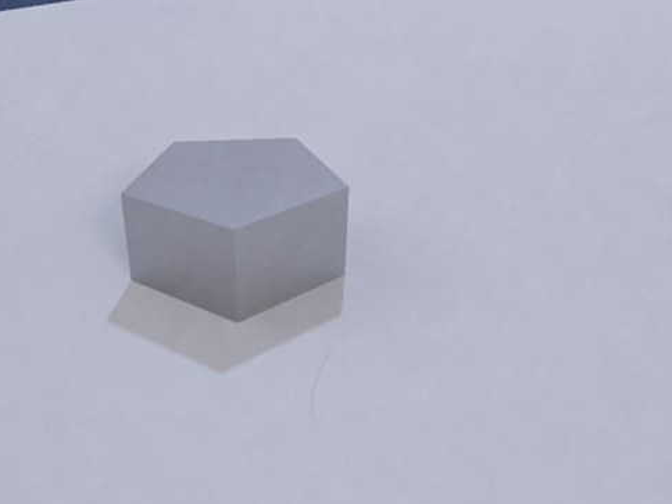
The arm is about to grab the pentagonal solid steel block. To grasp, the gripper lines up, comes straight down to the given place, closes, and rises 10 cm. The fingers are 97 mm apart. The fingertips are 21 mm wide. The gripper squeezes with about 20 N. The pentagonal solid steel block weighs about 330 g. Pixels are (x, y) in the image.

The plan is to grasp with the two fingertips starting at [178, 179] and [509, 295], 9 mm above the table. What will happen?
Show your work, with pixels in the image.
Way in: clear.
The fingers overlap it by 15 mm from their tips.
Width at the pads: 51 mm
Once gripped, the pads press on it head-on.
Weight: about 330 g
Center of mass: [236, 218], 12 mm horizontally from the middle of where it's gripped
The pads can hold that.
Answer: It's held firmly, and lifts cleanly.
